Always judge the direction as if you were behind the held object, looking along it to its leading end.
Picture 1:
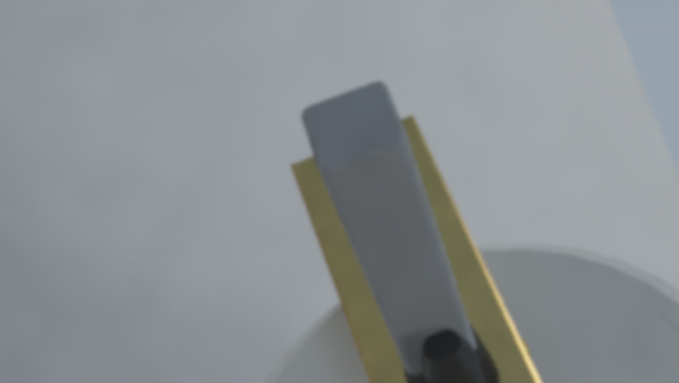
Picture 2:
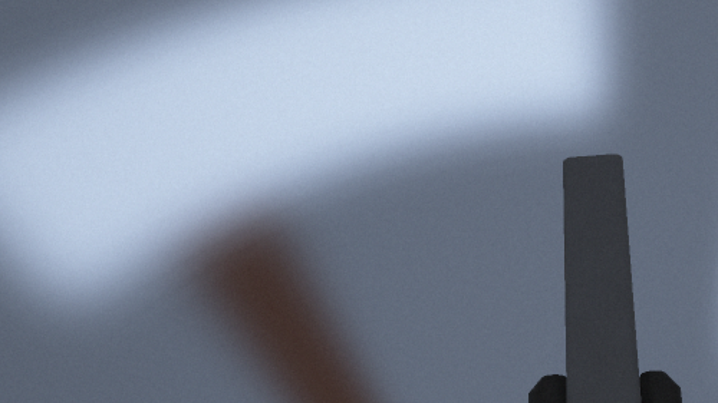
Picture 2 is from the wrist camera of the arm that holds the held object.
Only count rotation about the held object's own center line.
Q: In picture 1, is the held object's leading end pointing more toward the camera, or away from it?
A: Toward
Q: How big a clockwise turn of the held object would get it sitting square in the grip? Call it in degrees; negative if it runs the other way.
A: 2
